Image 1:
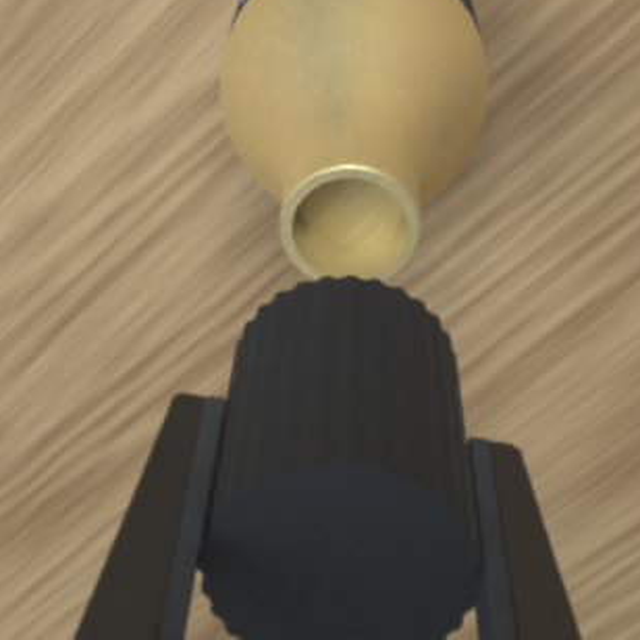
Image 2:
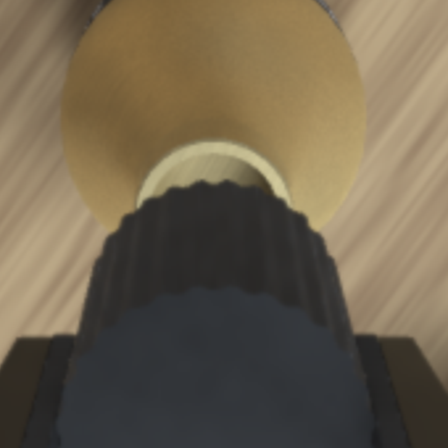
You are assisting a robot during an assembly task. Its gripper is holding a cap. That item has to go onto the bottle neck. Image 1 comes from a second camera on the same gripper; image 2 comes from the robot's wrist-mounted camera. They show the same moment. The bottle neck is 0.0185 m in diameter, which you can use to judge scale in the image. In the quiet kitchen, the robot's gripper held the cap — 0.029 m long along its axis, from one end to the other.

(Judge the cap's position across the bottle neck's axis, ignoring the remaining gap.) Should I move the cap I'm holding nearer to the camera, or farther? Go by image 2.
I should move it farther.
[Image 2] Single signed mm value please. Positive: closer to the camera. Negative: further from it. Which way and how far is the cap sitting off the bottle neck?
0.8
